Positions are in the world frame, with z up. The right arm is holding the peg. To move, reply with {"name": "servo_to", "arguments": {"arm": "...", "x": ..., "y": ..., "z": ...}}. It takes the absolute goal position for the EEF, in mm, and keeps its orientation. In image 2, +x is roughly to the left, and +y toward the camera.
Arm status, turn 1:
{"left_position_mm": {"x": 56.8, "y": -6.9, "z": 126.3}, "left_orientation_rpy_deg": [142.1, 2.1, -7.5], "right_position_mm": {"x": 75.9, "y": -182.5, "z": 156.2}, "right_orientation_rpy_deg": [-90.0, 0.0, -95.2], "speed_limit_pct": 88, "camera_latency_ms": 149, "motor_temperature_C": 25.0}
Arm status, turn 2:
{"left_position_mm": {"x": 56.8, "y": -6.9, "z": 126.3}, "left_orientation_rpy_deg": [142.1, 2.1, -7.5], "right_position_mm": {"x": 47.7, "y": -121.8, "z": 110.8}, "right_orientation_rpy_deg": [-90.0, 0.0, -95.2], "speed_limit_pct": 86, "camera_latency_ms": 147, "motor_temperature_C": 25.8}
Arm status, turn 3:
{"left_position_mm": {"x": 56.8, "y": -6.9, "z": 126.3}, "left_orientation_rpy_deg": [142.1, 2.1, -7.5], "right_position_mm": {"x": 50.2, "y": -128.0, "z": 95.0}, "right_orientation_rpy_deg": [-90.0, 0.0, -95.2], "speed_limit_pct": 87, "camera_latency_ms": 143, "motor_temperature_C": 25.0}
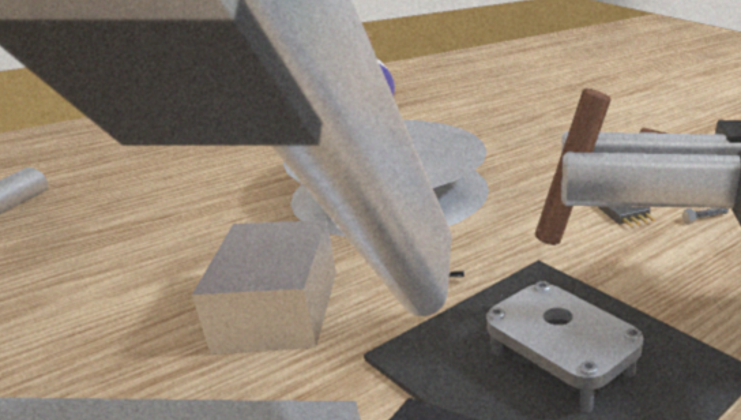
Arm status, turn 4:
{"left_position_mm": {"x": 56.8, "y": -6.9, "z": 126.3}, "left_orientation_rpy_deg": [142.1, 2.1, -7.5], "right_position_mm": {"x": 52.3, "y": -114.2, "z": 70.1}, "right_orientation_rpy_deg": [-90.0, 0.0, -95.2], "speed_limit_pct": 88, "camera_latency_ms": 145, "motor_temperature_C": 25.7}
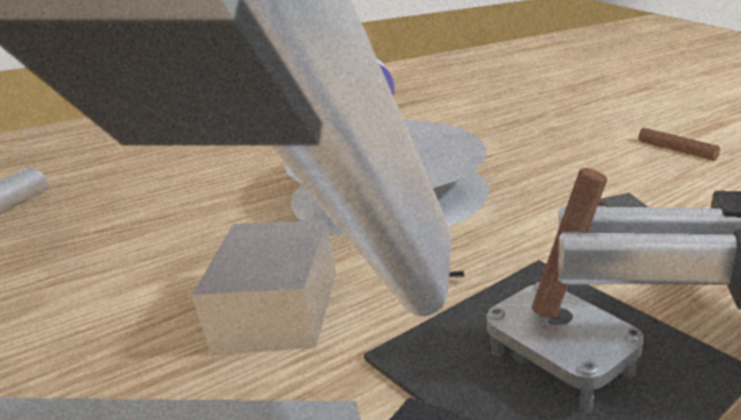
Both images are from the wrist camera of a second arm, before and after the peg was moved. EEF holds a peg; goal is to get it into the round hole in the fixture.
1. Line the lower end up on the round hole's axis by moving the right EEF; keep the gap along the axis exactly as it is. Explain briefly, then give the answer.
Now at {"x": 52.3, "y": -114.2, "z": 70.1}
Move by {"x": -5.5, "y": 1.3, "z": 0.0}
x: 52.3 - 5.5 = 46.8
y: -114.2 + 1.3 = -112.9
z: 70.1 + 0.0 = 70.1
Answer: {"name": "servo_to", "arguments": {"arm": "right", "x": 46.8, "y": -112.9, "z": 70.1}}
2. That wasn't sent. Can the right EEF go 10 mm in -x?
{"name": "servo_to", "arguments": {"arm": "right", "x": 42.3, "y": -114.2, "z": 70.1}}
